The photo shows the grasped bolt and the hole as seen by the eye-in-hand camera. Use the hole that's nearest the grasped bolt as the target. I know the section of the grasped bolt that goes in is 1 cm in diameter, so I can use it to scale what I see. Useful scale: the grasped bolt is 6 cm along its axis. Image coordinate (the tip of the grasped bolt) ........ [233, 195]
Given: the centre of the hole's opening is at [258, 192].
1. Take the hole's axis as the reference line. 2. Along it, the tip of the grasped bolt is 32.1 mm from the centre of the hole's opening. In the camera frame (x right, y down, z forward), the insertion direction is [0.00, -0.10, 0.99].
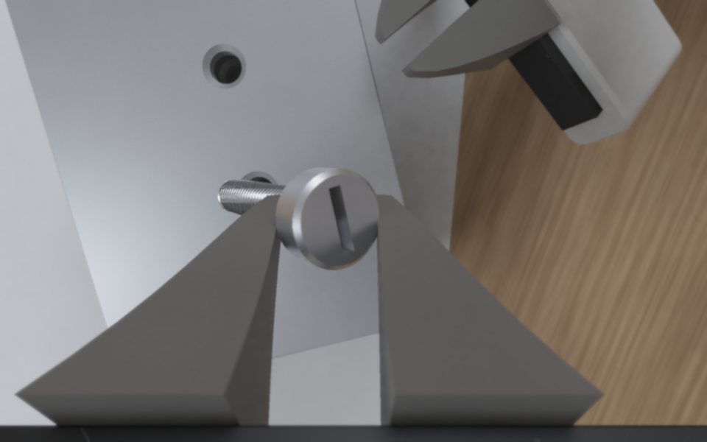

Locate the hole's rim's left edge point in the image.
[242, 192]

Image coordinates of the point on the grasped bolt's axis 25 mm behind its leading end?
[267, 203]

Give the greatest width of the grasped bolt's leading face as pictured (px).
33 px

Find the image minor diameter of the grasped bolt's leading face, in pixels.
32 px

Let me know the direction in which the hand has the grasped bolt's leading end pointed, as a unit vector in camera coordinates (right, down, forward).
[-0.54, -0.12, 0.83]

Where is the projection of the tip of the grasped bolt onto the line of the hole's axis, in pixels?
[235, 196]

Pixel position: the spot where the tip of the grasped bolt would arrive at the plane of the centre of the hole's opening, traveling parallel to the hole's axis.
[256, 191]

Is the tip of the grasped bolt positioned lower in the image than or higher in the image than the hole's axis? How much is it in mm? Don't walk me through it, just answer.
Higher, 0.5 mm

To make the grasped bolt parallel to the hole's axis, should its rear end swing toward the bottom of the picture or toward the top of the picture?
Up

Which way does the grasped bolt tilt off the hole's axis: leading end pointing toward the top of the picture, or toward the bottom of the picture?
Up

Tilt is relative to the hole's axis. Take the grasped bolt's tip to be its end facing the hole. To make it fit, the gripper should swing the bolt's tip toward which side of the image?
Right

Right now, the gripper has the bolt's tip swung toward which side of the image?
Left

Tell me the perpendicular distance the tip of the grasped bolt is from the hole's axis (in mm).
0.8 mm
